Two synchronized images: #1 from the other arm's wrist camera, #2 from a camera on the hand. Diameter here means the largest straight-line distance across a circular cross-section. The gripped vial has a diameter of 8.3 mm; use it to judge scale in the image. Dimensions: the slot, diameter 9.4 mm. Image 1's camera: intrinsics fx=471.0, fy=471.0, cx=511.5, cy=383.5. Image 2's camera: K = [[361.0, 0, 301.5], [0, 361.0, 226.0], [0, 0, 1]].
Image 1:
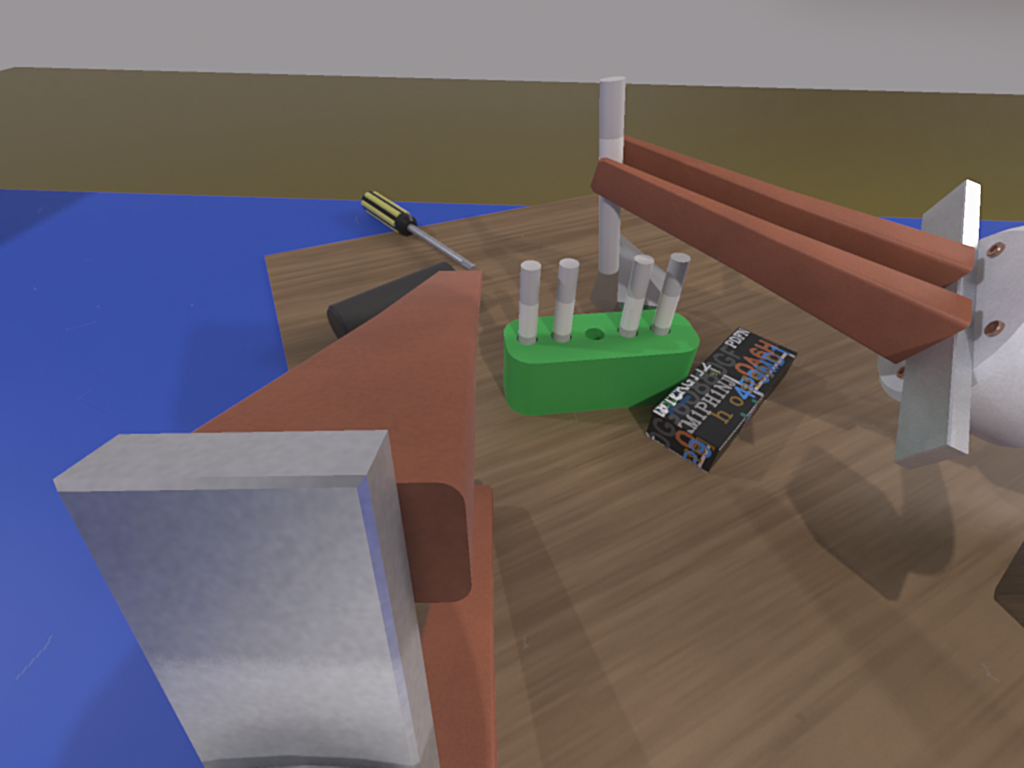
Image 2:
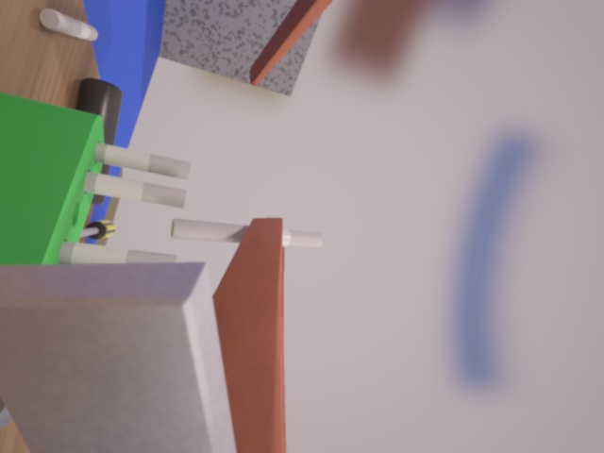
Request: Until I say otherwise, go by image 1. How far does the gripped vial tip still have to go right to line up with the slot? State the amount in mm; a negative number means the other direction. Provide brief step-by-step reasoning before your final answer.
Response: Tip at (608, 270), slot at (594, 333)
Gap along the axis ≈ 34.7 mm
Pushed straight in, it lands at (597, 335)
Its miss has a component of 2.6 px right
Scale that way ≈ 2.13 px/mm
Offset = 2.6 / 2.13 = 1.2 mm
So: -1.2
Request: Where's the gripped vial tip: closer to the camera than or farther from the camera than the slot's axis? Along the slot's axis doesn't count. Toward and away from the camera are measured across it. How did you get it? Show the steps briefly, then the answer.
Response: Image 1: tip at (608, 270), slot at (594, 333)
Image 2: tip at (172, 228), slot at (76, 215)
Let g be the gap along the axis, d the offset away from image 1's camera, and s the offset to the right in image 1
s ≈ 1.2 mm
In image 1 it looks 27.0 mm out along the axis: 0.8 g + 0.59 d = 27.0
In image 2 it looks -0.5 mm across the axis (down is positive): 0.79 d + 0.62 s = -0.5
Solving: g = 34.9 mm, d = -1.6 mm
So: closer
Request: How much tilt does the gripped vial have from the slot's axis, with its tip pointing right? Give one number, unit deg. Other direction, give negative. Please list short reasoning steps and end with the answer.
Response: Tip at (608, 270)
50 mm back along its center line: (611, 141)
If it were straight, that would be at (631, 142)
The difference has a component of 19.8 px left
At about 2.88 px/mm, that's 19.8 / 2.88 = 6.9 mm
Its rear end leans asin(6.9 / 50) = 8° that way, so its tip points right
So: 8
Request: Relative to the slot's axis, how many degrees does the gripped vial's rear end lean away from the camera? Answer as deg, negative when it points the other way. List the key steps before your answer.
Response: If it were straight, the gripped vial would be seen about 61° from end-on
It's seen about 62° from end-on
Its rear end leans 62 - 61 = 1° farther from the camera, so its tip points closer to the camera
So: 1
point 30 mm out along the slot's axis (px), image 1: (604, 277)
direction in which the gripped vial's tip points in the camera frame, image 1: [0.11, 0.76, 0.65]
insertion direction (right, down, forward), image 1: [-0.02, 0.73, 0.69]
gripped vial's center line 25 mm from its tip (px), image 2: (232, 233)
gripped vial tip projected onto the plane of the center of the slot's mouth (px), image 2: (75, 213)
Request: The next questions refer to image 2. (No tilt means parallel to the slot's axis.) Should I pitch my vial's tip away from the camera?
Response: Yes.
